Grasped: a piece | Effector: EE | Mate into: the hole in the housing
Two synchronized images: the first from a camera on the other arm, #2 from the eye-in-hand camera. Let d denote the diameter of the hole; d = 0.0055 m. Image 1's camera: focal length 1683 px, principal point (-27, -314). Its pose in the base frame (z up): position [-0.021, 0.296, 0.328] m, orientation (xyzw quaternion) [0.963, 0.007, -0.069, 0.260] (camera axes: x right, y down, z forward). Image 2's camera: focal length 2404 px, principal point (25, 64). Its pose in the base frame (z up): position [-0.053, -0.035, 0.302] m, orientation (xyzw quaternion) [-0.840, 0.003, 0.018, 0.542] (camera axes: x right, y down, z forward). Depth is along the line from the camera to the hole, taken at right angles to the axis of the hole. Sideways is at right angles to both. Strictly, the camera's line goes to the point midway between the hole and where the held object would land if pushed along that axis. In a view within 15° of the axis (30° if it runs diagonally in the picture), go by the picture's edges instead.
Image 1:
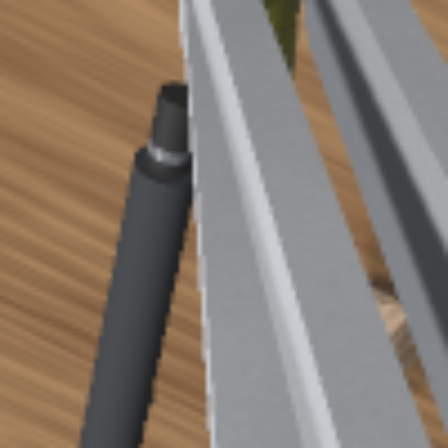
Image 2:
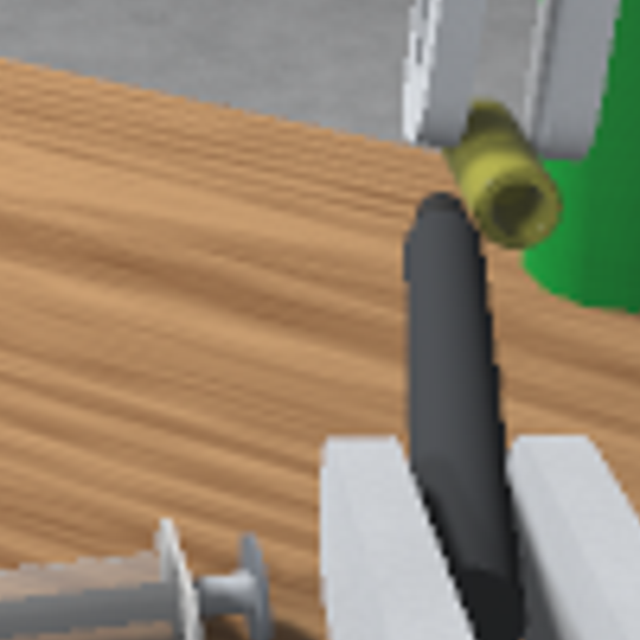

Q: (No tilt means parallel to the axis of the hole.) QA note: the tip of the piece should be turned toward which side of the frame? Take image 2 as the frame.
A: Left
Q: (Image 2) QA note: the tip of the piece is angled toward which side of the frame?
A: Right
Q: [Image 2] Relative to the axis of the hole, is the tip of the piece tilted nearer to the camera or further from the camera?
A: Further
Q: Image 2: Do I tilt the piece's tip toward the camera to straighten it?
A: Yes.
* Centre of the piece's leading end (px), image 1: (180, 94)
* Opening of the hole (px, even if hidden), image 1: (251, 93)
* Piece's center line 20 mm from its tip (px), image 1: (150, 244)
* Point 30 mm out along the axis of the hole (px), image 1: (235, 319)
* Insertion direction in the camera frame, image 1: [0.00, -0.93, -0.36]
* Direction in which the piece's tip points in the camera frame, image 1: [0.12, -0.92, -0.37]
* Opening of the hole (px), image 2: (518, 209)
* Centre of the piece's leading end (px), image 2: (441, 215)
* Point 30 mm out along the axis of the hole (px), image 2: (582, 326)
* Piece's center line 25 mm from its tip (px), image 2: (448, 309)
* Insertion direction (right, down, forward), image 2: [0.02, -0.27, 0.96]
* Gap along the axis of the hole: 1 mm
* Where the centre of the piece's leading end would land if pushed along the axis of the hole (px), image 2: (440, 212)
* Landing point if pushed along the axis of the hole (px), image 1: (181, 87)
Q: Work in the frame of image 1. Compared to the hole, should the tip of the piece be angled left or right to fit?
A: Left.
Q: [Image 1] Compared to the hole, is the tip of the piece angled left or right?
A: Right.
